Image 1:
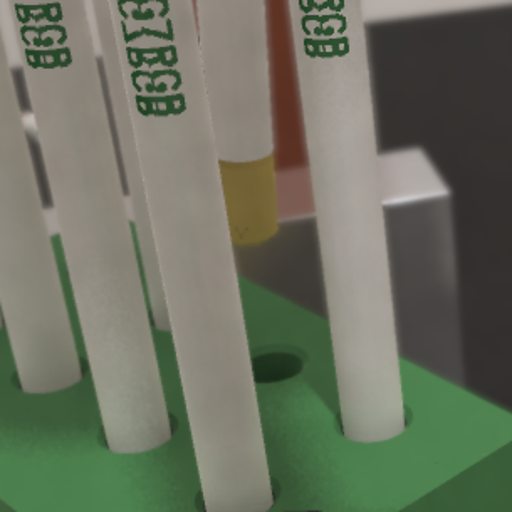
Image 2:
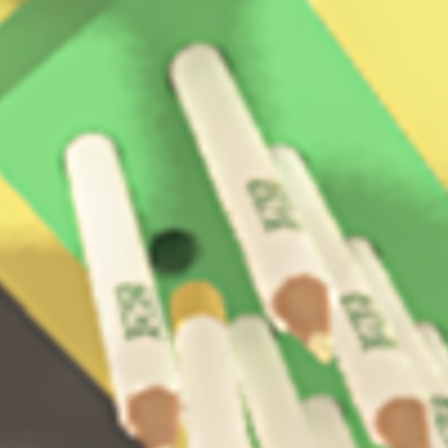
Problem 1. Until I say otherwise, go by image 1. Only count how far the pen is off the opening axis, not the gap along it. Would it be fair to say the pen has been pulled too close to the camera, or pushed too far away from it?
pulled
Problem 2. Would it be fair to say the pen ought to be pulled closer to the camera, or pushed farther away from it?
pushed
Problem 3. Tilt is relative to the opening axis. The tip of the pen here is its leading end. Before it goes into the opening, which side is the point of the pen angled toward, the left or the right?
It's angled toward the left.
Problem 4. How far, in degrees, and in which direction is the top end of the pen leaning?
4.1° to the right
